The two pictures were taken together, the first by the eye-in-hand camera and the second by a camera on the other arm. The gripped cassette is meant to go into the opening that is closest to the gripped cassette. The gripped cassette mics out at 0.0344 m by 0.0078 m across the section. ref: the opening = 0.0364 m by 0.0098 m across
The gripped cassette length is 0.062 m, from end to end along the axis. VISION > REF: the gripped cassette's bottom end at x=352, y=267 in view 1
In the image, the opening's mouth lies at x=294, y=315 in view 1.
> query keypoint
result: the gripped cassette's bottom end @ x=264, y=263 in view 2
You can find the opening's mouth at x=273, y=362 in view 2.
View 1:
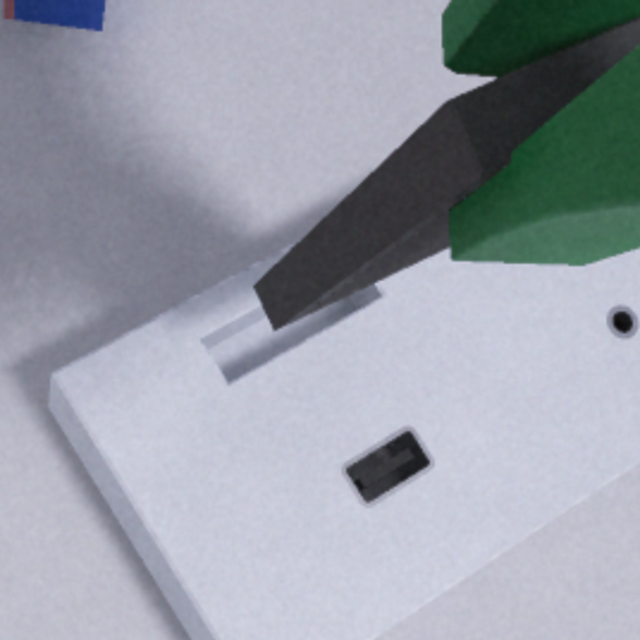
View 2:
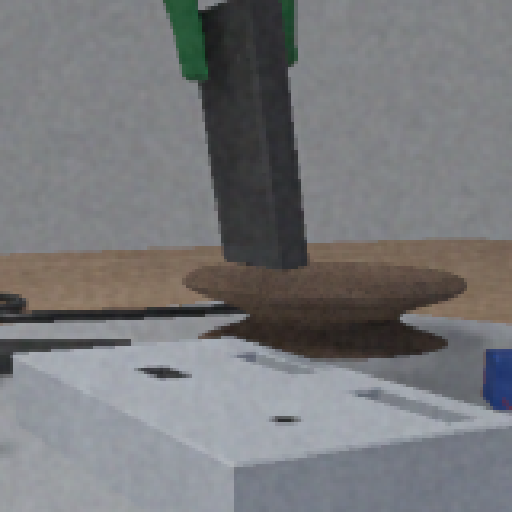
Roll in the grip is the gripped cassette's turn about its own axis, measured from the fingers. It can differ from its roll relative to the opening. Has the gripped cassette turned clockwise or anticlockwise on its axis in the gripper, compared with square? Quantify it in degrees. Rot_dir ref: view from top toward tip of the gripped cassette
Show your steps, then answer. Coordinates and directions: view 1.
Across its tip, its midline runs from x=342, y=244 to x=362, y=289
Square in the fingers, that would run from x=351, y=242 to x=353, y=291
So it's rolled about 25° anticlockwise
=> Anticlockwise, 25°

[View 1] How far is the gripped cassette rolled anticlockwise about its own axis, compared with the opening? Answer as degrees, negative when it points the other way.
-4

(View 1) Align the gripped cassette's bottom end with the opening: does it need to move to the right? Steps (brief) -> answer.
Tip at x=352, y=267, opening at x=294, y=315
Gap along the axis ≈ 26.6 mm
Pushed straight in, it lands at x=304, y=330
Its miss has a component of 10.2 px to the right
Scale that way ≈ 5.1 px/mm
Offset = 10.2 / 5.1 = 2.0 mm
=> No

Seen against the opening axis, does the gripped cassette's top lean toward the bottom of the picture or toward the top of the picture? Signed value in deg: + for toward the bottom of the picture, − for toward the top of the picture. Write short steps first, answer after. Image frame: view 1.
Tip at x=352, y=267
50 mm back along its center line: x=535, y=127
If it were straight, that would be at x=506, y=64
The difference has a component of 56.7 px toward the bottom of the picture
At about 8.35 px/mm, that's 56.7 / 8.35 = 6.8 mm
Its top leans asin(6.8 / 50) = 8° that way, so its tip points toward the top of the picture
=> +8

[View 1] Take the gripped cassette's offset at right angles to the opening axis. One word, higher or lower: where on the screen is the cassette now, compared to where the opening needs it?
lower

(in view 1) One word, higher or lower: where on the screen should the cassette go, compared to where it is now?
higher

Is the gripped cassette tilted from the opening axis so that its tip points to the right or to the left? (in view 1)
Left
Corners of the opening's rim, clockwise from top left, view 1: x=201, y=337, x=356, y=252, x=383, y=294, x=228, y=382
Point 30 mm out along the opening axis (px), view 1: x=347, y=240
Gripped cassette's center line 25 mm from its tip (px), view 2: x=251, y=163
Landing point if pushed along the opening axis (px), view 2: x=263, y=363

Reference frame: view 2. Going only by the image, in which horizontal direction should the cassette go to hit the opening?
Rightward

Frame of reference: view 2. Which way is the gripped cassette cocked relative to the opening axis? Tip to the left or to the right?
Right

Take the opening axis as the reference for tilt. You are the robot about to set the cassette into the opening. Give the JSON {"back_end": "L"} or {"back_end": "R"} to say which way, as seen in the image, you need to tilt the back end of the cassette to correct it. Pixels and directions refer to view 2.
{"back_end": "R"}
